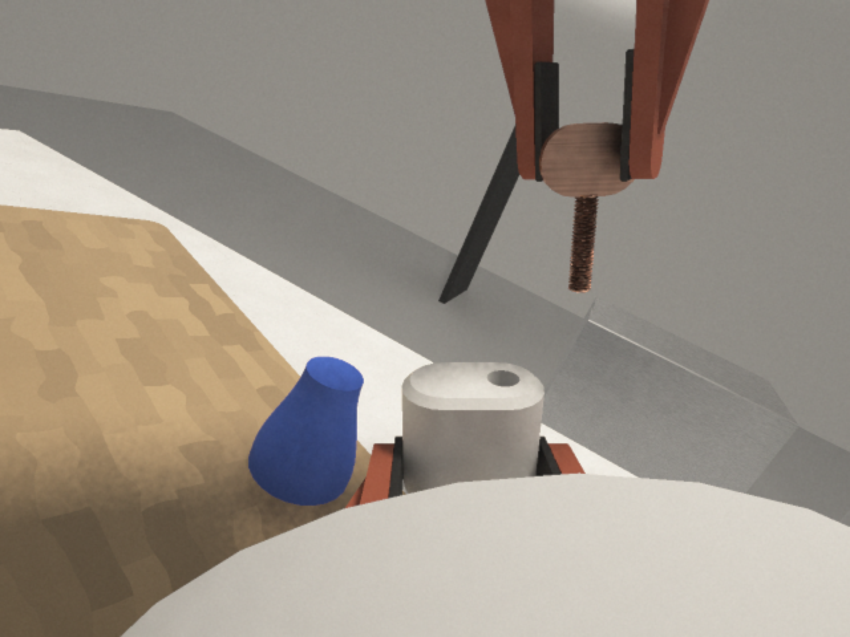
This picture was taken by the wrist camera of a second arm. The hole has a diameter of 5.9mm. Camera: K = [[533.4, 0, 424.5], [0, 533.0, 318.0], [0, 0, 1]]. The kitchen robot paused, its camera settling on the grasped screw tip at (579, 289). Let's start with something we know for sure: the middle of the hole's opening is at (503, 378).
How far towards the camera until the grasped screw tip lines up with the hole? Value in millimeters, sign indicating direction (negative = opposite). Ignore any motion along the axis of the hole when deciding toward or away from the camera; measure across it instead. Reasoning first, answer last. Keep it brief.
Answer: Tip at (579, 289), hole at (503, 378)
Gap along the axis ≈ 7.3 mm
Pushed straight in, it lands at (575, 319)
Its miss has a component of 65.6 px further from the camera
Scale that way ≈ 2.16 px/mm
Offset = 65.6 / 2.16 = 30.4 mm
Answer: 30.4
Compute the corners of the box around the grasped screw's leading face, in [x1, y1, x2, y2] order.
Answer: [568, 285, 590, 292]
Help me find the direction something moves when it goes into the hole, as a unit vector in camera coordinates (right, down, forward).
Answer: [0.00, 0.91, 0.40]
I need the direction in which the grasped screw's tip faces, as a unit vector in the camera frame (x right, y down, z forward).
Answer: [0.03, 0.92, 0.38]
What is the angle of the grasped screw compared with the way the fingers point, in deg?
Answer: 3
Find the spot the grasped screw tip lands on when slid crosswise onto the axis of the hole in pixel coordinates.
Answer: (505, 342)
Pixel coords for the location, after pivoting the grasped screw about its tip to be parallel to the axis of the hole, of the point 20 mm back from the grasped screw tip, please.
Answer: (590, 198)
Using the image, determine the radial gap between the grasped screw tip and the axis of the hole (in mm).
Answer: 33.0
